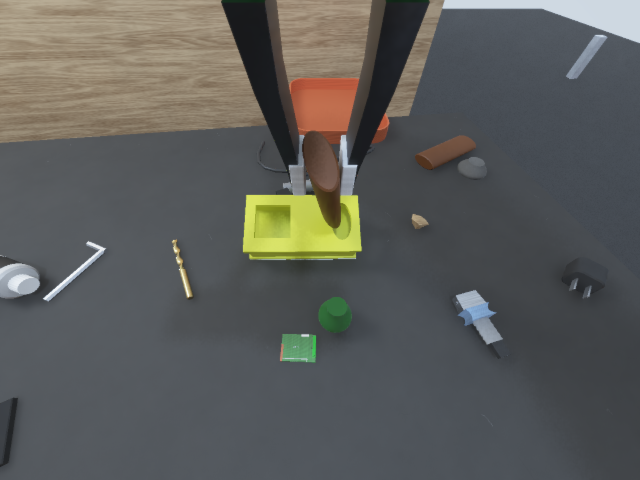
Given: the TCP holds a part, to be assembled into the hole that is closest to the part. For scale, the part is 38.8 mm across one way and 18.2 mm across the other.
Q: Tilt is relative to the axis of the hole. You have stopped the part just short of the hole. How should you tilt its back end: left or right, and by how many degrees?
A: Right, 5°
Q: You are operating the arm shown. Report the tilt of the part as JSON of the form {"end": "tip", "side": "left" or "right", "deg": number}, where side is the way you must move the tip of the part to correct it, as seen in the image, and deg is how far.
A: {"end": "tip", "side": "left", "deg": 5}
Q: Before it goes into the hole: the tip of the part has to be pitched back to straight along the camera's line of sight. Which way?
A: Toward the lens
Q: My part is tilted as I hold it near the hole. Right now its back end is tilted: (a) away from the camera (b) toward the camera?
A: b
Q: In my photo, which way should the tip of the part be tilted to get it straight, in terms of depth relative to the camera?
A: Toward the camera
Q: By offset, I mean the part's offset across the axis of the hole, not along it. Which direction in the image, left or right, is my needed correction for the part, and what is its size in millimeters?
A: Right, 14.0 mm
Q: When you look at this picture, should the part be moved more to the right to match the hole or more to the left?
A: right
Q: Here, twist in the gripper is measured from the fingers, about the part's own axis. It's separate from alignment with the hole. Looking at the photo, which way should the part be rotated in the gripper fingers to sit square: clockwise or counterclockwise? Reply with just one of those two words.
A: clockwise
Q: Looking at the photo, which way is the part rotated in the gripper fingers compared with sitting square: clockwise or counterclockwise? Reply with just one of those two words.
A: counterclockwise
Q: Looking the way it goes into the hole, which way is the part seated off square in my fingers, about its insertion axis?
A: Counterclockwise
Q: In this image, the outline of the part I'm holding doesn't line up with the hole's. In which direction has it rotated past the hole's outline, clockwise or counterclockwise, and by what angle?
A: Counterclockwise, 17°.
